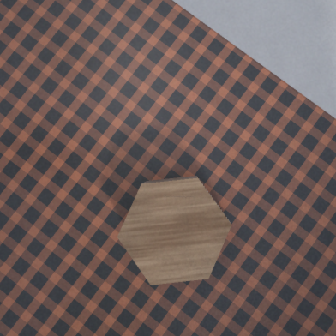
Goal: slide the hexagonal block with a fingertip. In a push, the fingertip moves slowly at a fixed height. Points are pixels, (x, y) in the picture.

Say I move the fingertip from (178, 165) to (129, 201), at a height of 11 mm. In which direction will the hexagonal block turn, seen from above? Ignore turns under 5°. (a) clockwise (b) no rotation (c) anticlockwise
c
